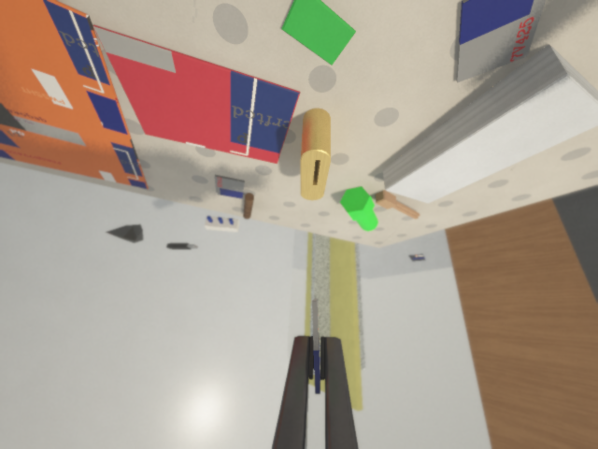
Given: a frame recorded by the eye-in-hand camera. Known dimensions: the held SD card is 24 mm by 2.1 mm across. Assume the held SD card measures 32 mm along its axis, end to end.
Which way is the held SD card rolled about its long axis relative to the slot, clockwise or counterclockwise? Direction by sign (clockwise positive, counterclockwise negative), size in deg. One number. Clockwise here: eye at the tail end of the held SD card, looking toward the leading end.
-5
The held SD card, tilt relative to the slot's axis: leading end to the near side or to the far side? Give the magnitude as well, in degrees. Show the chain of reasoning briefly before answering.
If it were straight, the held SD card would be seen about 87° from end-on
It's seen about 93° from end-on
Its tail end leans 93 - 87 = 6° to the far side, so its leading end points to the near side
=> near side, 6 degrees
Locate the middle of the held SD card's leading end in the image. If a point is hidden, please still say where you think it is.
[315, 299]
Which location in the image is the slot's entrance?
[316, 173]
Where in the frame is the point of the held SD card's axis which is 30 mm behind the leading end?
[318, 375]
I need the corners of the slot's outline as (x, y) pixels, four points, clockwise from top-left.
[315, 159], [320, 160], [317, 185], [312, 185]
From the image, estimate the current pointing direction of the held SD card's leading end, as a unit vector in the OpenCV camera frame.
[-0.02, -0.96, 0.29]
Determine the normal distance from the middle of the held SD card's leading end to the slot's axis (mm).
0.9 mm
